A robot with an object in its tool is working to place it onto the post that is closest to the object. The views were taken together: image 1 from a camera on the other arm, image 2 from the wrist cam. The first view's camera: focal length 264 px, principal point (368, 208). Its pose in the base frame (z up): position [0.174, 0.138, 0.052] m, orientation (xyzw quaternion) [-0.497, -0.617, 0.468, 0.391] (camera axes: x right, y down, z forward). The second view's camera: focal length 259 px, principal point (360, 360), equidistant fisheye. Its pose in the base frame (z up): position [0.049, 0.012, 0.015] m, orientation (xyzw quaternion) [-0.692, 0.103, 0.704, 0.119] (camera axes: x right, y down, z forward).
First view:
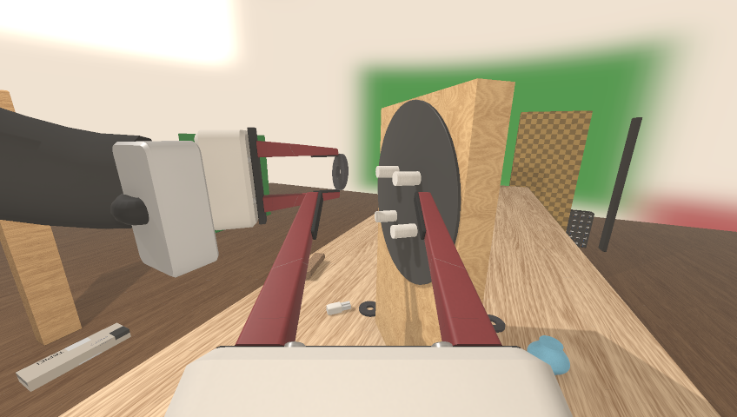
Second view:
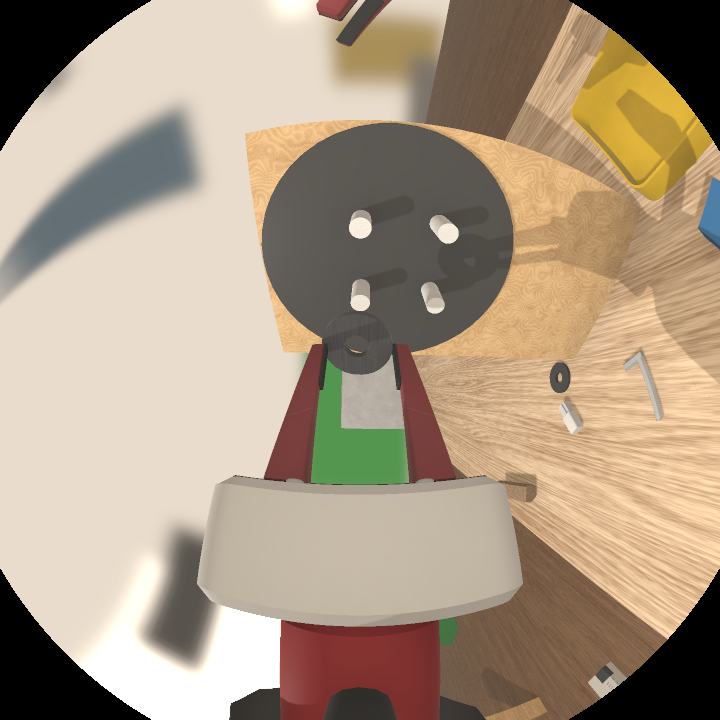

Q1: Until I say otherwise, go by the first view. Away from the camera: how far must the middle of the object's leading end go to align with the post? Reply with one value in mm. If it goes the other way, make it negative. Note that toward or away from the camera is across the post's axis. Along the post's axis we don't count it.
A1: -1.0
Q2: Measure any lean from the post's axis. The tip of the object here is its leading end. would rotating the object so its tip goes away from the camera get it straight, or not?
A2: no
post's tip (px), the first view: (377, 171)
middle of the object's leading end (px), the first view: (341, 172)
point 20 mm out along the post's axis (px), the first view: (358, 172)
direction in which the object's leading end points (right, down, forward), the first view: [0.90, -0.02, 0.44]
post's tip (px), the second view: (360, 303)
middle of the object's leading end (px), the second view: (357, 342)
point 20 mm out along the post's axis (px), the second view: (359, 322)
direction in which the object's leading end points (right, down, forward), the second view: [0.11, -0.57, 0.82]
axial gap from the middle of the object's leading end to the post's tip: 36.0 mm
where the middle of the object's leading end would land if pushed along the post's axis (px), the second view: (359, 304)
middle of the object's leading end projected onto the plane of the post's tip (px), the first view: (377, 171)
